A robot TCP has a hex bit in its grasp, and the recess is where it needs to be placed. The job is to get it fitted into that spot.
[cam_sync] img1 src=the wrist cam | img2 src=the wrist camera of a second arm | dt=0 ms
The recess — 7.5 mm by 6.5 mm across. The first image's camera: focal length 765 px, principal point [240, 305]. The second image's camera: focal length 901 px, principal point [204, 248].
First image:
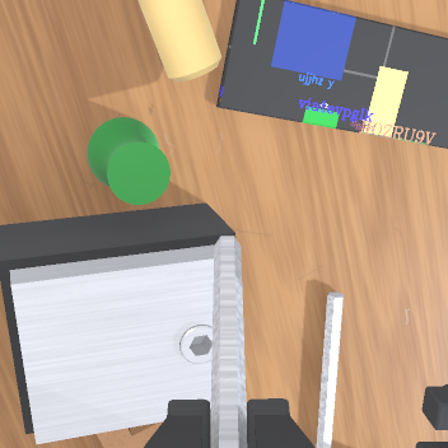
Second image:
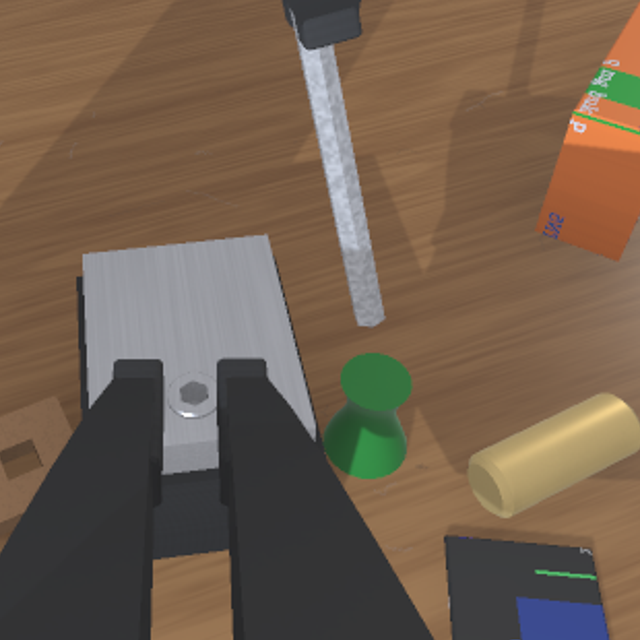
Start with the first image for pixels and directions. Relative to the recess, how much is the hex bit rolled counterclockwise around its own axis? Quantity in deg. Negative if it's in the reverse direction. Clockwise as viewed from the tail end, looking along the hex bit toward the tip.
0
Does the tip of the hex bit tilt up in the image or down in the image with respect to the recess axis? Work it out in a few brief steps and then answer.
Tip at [227, 245]
50 mm back along its center line: [228, 369]
If it were straight, that would be at [296, 322]
The difference has a component of 45.4 px down in the image
At about 4.49 px/mm, that's 45.4 / 4.49 = 10.1 mm
Its tail end leans asin(10.1 / 50) = 12° that way, so its tip points up in the image
Answer: up
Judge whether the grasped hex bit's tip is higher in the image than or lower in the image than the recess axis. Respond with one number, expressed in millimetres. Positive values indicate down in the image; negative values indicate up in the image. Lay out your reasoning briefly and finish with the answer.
Tip at [227, 245], recess at [201, 345]
Gap along the axis ≈ 23.5 mm
Pushed straight in, it lands at [204, 219]
Its miss has a component of 125.0 px up in the image
Scale that way ≈ 3.18 px/mm
Offset = 125.0 / 3.18 = 39.3 mm
Answer: -39.3
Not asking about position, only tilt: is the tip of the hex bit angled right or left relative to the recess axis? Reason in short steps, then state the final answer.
Tip at [227, 245]
50 mm back along its center line: [228, 369]
If it were straight, that would be at [296, 322]
The difference has a component of 63.7 px left
At about 4.78 px/mm, that's 63.7 / 4.78 = 13.3 mm
Its tail end leans asin(13.3 / 50) = 15° that way, so its tip points right
Answer: right
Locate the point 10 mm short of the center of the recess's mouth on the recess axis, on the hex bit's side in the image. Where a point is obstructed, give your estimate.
[209, 360]
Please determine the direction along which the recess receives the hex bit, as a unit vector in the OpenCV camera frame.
[-0.29, -0.38, 0.88]
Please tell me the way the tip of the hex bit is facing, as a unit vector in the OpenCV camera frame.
[-0.02, -0.57, 0.82]
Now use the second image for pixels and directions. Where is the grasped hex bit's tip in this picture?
[370, 319]
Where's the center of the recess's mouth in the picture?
[193, 393]
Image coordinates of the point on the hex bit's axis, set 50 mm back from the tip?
[328, 111]
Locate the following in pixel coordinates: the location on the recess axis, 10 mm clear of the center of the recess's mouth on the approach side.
[192, 367]
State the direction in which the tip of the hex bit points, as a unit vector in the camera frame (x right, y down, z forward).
[0.25, 0.84, 0.49]
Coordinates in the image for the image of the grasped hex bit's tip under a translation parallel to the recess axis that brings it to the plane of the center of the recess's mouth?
[359, 384]
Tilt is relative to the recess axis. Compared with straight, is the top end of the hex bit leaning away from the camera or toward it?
Away
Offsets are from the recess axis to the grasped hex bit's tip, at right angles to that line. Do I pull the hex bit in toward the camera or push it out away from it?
Pull it in toward the camera, 5.9 mm.
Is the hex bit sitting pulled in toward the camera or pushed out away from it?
Pushed out away from the camera, 5.9 mm.
